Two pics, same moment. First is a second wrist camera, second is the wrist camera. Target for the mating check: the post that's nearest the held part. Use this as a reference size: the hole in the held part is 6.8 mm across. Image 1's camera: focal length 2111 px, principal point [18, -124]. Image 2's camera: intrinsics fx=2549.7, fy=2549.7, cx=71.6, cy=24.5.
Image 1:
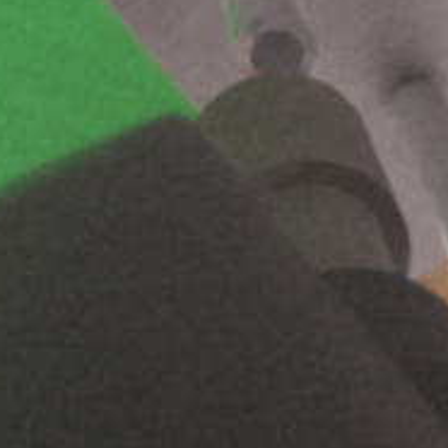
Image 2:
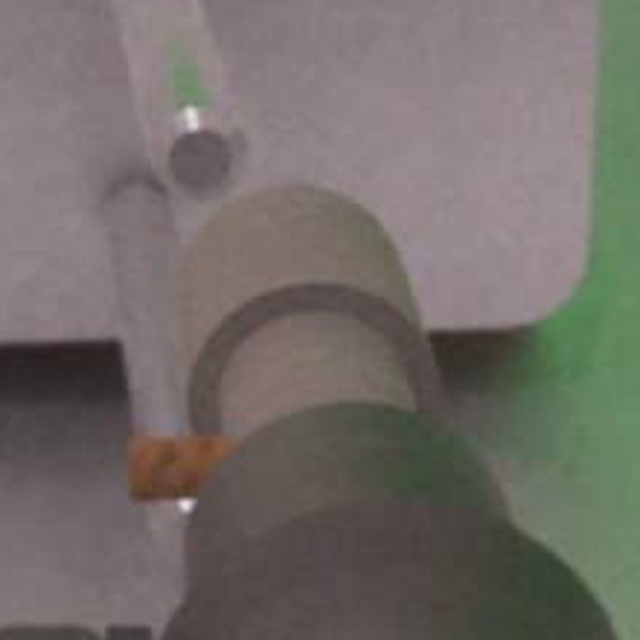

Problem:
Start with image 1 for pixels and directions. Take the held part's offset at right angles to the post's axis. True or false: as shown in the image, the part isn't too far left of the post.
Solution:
False
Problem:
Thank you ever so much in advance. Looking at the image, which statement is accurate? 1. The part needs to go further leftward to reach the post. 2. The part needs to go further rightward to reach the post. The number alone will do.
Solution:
2
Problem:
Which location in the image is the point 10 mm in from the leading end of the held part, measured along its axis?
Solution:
[297, 225]
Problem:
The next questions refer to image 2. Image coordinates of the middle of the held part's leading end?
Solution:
[289, 290]
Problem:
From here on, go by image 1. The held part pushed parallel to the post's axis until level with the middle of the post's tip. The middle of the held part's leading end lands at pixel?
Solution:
[246, 38]
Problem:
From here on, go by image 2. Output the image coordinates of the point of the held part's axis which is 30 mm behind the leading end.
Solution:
[349, 558]
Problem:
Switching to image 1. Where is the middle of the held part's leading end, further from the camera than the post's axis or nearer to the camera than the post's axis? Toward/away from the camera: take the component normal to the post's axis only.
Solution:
nearer
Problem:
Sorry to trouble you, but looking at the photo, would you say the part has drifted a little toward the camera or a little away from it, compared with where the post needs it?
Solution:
toward
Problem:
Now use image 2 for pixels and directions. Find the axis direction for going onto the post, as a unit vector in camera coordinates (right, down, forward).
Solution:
[-0.04, -0.27, 0.96]
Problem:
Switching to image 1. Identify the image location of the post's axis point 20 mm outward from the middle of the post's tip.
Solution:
[305, 151]
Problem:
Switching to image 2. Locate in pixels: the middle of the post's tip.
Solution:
[200, 160]
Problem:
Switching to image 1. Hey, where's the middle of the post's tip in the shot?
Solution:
[276, 55]
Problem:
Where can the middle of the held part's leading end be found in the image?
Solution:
[277, 159]
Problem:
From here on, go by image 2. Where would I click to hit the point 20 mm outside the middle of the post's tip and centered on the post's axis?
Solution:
[233, 277]
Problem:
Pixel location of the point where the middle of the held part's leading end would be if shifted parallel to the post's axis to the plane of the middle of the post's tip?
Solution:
[240, 143]
